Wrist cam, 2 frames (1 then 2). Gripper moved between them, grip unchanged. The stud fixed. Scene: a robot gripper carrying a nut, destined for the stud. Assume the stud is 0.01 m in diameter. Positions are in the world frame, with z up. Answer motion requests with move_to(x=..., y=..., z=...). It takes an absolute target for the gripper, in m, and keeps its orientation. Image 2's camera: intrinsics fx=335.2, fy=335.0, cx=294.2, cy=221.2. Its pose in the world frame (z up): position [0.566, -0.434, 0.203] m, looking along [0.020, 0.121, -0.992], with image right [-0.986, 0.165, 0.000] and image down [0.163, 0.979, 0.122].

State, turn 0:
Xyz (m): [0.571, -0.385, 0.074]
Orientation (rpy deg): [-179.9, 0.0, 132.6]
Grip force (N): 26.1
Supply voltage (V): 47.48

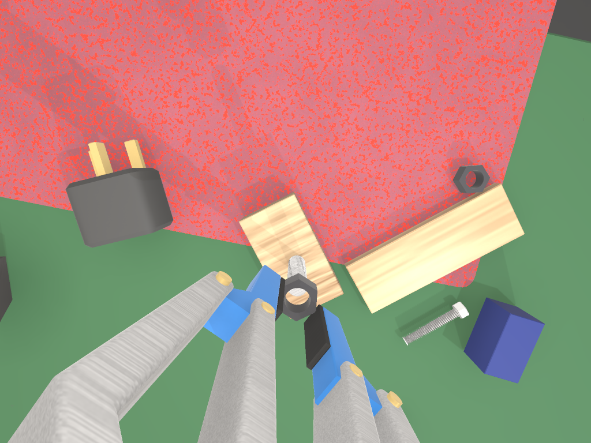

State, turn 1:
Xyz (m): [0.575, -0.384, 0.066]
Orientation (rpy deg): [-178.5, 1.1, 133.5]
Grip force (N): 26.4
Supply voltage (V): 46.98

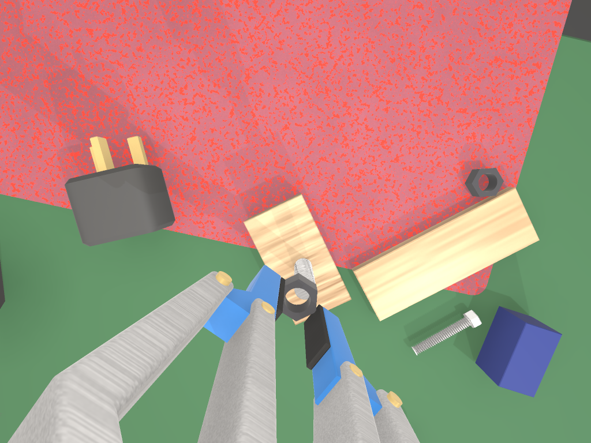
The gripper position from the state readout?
[0.575, -0.384, 0.066]
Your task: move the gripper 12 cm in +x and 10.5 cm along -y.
move_to(x=0.695, y=-0.489, z=0.066)
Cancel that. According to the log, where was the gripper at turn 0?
[0.571, -0.385, 0.074]
